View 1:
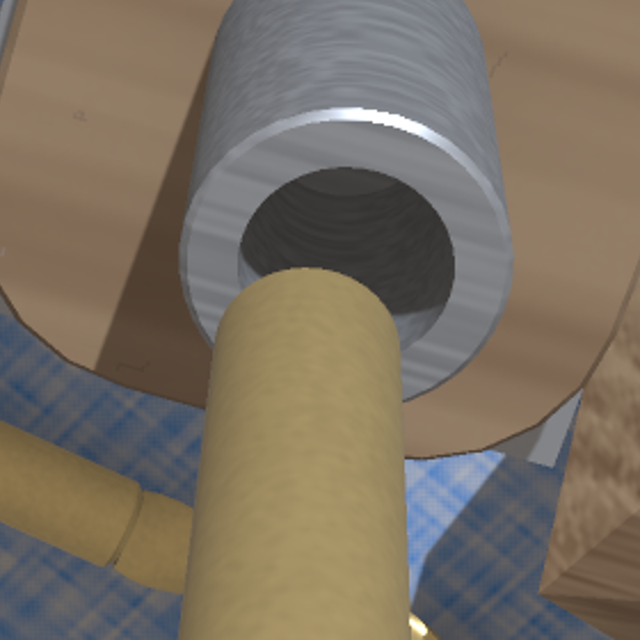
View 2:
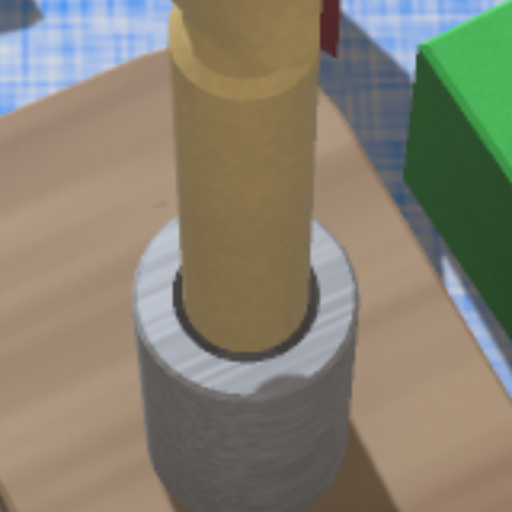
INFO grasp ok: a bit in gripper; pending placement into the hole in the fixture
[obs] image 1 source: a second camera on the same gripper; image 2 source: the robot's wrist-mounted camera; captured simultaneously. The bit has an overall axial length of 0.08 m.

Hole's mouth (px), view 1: [346, 267]
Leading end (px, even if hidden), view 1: [307, 343]
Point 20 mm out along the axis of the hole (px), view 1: [343, 488]
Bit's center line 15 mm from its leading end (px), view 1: [300, 518]
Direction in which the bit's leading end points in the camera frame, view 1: [0.02, -0.32, 0.95]
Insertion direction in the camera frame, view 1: [0.02, -0.32, 0.95]
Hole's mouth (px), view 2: [246, 295]
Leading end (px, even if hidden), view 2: [245, 300]
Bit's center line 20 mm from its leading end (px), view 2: [245, 162]
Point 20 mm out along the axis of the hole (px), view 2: [245, 160]
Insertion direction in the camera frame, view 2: [-0.10, 0.33, 0.94]
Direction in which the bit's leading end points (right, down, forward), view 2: [-0.10, 0.33, 0.94]
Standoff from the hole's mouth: 4.4 mm
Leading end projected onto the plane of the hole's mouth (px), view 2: [246, 327]
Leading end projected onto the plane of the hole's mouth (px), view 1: [309, 300]
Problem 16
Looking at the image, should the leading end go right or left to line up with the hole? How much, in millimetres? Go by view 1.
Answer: 1.7 mm right
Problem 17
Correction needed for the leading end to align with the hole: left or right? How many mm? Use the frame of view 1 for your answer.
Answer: 1.7 mm right
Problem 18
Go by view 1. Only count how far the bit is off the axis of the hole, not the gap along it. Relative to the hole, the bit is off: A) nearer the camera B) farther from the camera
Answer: B
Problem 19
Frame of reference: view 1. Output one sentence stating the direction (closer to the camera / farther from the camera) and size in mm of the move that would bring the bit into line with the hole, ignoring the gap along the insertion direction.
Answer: Move it 1.8 mm closer to the camera.
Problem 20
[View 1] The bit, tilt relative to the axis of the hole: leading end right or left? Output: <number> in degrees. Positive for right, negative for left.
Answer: 0
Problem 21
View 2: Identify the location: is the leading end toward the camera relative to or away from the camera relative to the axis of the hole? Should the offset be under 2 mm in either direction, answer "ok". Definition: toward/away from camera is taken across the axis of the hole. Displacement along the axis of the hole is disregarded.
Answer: Toward
